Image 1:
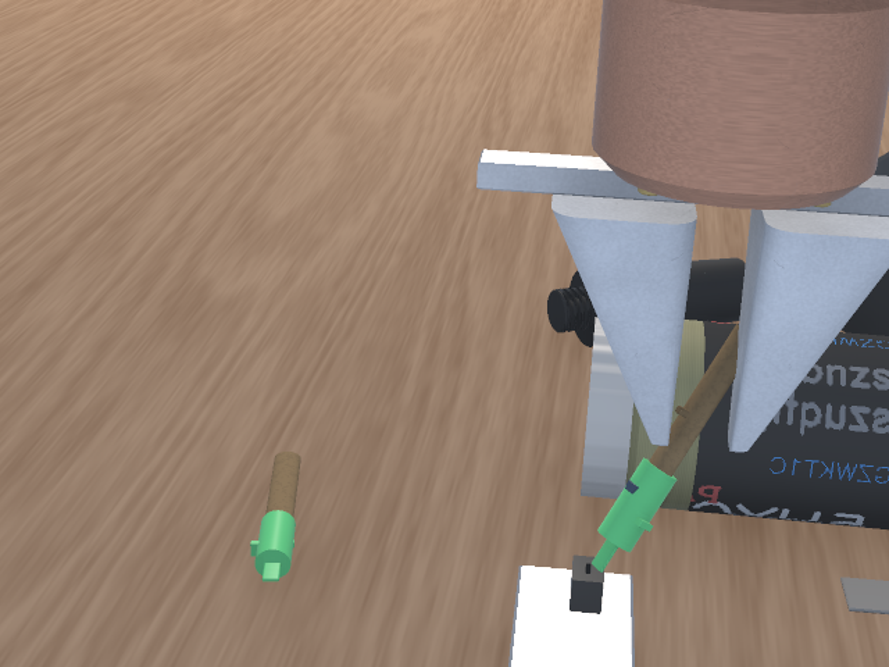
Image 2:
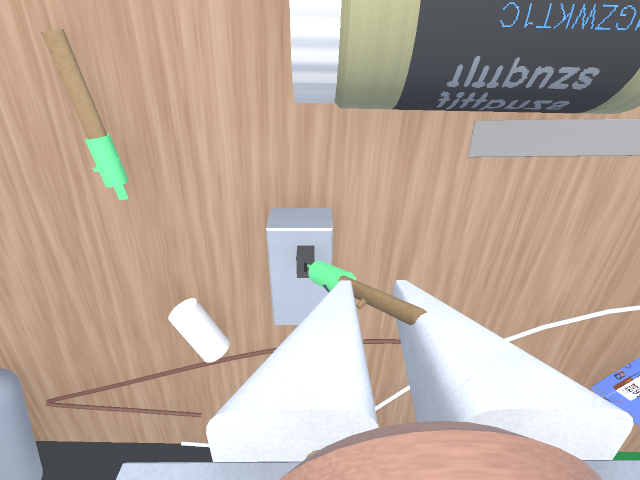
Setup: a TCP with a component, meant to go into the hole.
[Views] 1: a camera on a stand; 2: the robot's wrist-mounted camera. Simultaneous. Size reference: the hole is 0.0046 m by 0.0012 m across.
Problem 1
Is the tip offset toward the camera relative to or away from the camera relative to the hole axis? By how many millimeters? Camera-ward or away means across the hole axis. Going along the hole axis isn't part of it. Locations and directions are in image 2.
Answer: 0.0 mm
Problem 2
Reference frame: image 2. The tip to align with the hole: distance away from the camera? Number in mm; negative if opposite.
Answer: 0.0
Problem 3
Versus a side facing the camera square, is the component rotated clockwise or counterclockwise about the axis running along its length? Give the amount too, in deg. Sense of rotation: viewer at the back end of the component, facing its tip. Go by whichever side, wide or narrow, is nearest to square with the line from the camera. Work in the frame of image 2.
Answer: clockwise, 25°
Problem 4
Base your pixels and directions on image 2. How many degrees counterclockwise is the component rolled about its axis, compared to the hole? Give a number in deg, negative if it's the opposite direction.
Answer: 31
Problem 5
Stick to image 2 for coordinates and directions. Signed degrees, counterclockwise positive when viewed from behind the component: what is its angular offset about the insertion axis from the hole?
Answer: +31
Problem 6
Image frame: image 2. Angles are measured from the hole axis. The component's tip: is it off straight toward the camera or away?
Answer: Away, by 22°.
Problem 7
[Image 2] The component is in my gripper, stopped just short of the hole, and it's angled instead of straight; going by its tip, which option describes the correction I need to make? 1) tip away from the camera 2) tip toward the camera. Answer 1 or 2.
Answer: 2
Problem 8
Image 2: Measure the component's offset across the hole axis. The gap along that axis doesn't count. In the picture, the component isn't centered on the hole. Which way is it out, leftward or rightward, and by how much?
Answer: Rightward, 1.9 mm
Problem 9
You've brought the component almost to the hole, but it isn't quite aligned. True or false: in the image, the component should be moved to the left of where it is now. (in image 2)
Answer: True
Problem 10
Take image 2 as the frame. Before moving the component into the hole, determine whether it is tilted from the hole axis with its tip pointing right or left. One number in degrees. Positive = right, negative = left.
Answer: -27
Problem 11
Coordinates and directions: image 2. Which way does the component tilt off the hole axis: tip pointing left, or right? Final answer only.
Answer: left
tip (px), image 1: (596, 568)
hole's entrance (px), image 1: (588, 568)
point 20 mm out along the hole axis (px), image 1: (595, 492)
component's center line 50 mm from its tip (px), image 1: (714, 384)
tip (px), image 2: (310, 268)
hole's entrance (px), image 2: (305, 267)
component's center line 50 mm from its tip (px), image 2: (387, 304)
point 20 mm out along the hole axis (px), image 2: (303, 298)
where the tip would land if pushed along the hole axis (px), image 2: (310, 267)
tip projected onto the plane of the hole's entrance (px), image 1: (596, 569)
